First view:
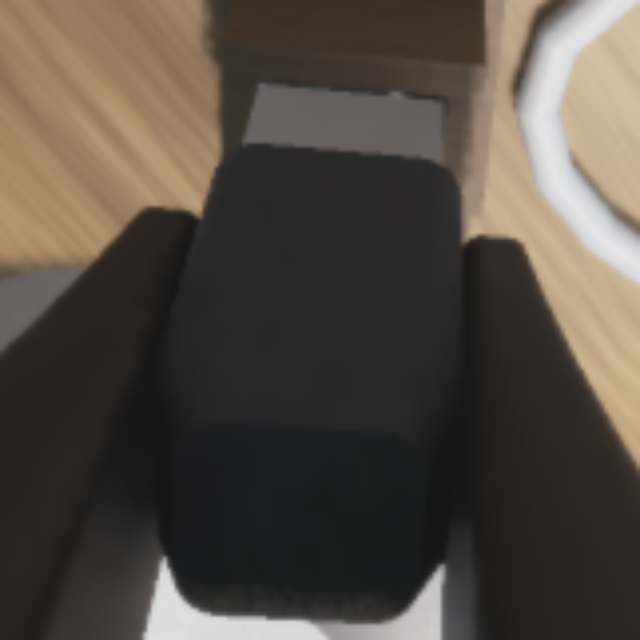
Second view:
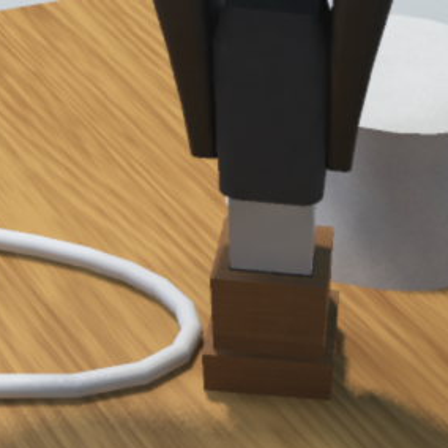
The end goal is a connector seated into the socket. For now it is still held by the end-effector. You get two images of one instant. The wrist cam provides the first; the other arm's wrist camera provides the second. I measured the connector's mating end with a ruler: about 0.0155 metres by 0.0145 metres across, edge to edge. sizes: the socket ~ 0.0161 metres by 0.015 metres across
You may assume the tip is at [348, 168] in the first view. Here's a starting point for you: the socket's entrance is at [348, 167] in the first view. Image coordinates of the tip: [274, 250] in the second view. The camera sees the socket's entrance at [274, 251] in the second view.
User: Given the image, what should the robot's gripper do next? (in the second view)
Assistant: It's lined up and straight, so guide it straight in.
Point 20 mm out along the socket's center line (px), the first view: [332, 282]
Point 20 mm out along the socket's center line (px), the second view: [274, 159]
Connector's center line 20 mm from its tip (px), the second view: [274, 158]
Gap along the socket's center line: 0 mm
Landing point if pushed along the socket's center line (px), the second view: [274, 251]
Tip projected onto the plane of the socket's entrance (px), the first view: [348, 167]
